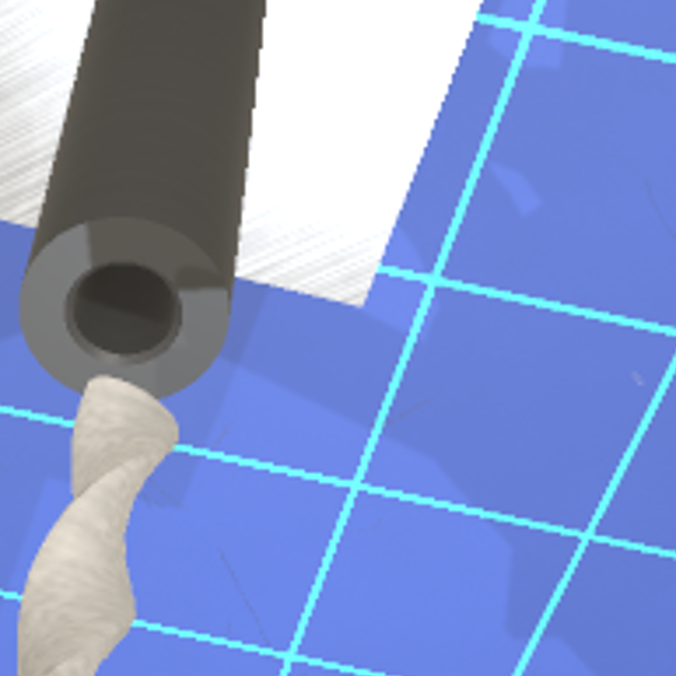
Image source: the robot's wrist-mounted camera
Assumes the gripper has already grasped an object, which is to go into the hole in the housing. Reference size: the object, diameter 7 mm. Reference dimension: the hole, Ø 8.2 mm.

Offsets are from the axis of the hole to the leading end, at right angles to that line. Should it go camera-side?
No.
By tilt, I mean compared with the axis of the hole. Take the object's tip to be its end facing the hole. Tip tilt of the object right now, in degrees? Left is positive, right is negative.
-3°
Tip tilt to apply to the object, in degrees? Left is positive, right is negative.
+3°
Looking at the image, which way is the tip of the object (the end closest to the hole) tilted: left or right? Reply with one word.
right
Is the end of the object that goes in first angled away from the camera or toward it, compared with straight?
toward
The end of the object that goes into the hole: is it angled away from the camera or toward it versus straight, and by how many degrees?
Toward the camera, 3°
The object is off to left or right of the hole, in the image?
Right
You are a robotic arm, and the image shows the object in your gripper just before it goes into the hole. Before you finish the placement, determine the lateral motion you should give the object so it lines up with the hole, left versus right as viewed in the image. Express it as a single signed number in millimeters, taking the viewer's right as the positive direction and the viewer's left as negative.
-1.9 mm
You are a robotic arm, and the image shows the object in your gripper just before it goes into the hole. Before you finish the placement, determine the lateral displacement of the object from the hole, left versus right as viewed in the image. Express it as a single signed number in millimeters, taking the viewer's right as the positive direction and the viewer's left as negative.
+1.9 mm
